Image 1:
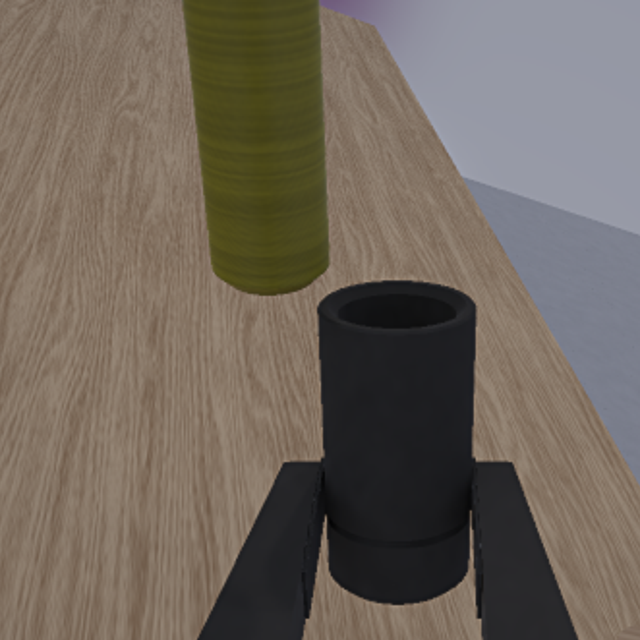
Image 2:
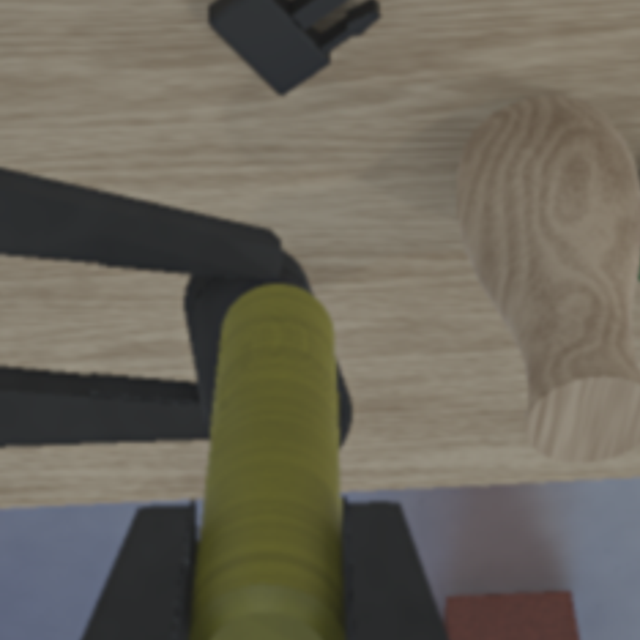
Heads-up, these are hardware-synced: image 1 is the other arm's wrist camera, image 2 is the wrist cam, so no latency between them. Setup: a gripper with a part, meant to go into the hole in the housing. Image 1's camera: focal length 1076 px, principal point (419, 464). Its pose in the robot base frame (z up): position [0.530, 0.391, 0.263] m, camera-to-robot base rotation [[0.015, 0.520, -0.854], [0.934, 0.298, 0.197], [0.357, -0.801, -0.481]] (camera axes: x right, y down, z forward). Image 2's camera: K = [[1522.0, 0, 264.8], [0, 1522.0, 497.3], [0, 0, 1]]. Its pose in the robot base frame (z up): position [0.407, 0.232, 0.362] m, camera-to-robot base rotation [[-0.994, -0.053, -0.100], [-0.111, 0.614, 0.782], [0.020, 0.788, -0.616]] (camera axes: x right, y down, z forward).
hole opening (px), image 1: (397, 304)
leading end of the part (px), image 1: (272, 275)
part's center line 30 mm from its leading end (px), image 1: (255, 59)
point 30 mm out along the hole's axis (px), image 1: (395, 92)
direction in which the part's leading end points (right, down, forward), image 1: [-0.01, 0.81, 0.59]
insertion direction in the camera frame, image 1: [0.00, 0.89, 0.46]
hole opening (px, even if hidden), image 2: (279, 419)
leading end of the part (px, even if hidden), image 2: (278, 331)
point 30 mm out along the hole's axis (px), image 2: (307, 521)
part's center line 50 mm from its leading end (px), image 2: (272, 507)
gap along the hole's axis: 5.3 mm
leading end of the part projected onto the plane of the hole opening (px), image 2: (273, 316)
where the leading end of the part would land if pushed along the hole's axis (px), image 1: (274, 310)
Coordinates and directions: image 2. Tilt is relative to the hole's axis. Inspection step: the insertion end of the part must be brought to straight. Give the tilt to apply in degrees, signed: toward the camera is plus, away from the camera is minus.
2.5°
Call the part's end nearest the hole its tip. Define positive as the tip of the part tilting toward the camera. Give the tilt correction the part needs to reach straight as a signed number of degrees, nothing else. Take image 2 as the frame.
2.5
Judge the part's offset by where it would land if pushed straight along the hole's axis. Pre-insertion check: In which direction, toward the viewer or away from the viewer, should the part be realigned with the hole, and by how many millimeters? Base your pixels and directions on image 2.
Away from the viewer, 17.7 mm
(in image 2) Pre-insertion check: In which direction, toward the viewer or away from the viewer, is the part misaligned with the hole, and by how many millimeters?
Toward the viewer, 17.7 mm
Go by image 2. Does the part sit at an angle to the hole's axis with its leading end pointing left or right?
right
